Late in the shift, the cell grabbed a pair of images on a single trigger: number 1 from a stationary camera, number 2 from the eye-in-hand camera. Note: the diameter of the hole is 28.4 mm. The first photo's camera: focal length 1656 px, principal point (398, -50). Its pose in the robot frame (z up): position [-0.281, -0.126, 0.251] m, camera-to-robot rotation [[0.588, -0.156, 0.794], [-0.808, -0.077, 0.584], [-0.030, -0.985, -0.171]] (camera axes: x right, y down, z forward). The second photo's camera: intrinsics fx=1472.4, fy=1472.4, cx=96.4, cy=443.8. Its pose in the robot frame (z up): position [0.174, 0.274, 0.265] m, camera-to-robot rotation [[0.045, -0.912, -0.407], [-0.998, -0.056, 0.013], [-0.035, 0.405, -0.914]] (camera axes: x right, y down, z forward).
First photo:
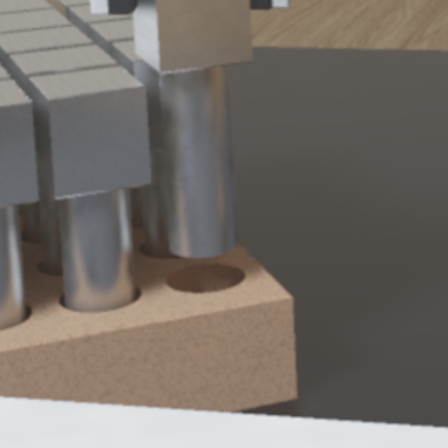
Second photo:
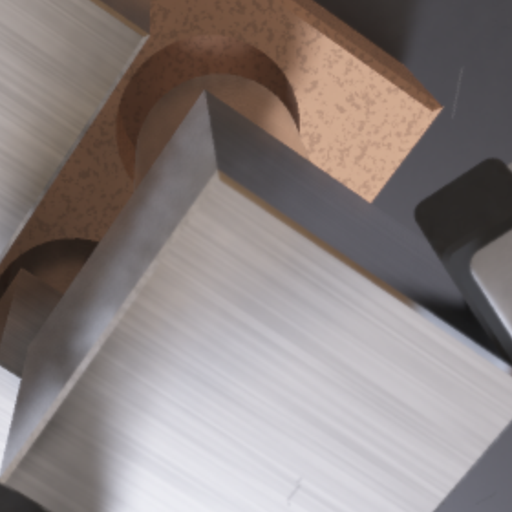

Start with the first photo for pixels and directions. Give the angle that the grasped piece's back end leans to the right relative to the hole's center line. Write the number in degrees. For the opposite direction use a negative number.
0
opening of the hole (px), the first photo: (205, 278)
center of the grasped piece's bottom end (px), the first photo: (203, 245)
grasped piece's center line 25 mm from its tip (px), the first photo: (199, 177)
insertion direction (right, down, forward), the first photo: [0.03, 0.98, 0.17]
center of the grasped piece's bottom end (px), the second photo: (217, 157)
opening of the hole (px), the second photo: (207, 129)
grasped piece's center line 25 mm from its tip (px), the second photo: (225, 201)
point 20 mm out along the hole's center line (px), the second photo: (212, 159)
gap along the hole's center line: 12.8 mm
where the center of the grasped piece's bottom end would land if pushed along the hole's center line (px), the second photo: (214, 138)
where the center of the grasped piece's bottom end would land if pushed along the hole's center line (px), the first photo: (205, 280)
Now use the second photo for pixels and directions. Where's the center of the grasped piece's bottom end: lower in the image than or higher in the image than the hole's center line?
lower
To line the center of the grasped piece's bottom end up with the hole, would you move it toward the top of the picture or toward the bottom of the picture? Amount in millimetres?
1.4 mm up
